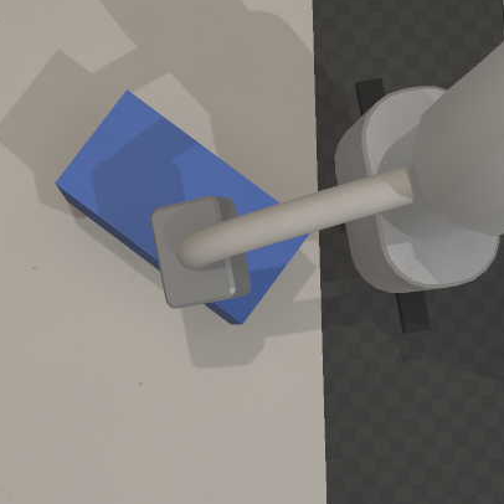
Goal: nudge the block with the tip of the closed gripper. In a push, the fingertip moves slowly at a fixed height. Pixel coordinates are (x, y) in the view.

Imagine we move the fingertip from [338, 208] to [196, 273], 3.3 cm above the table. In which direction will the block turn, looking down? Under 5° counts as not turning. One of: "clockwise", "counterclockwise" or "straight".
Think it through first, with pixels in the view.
In the view, it goes mostly left.
The center of mass is at [181, 214].
The push's line passes below the center of mass.
Pushing left, below the center of mass, turns it clockwise.
Answer: clockwise
